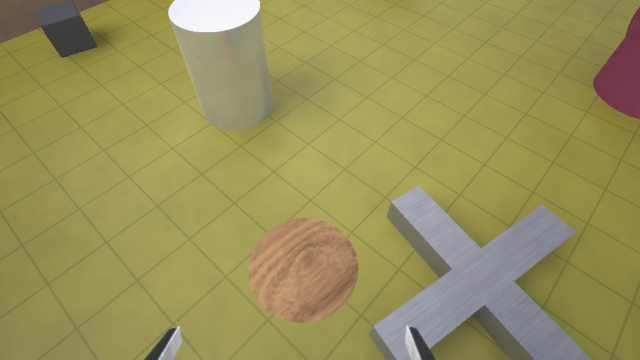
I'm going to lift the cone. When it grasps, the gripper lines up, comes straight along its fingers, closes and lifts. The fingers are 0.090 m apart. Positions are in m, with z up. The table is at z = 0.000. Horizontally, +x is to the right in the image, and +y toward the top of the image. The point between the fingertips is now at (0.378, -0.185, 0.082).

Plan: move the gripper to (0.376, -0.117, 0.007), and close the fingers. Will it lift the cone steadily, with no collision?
No

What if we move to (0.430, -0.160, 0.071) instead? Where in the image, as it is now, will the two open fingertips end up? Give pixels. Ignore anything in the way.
(312, 285) and (504, 284)

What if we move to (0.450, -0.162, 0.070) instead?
(354, 290) and (547, 289)

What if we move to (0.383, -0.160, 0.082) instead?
(206, 275) and (409, 274)
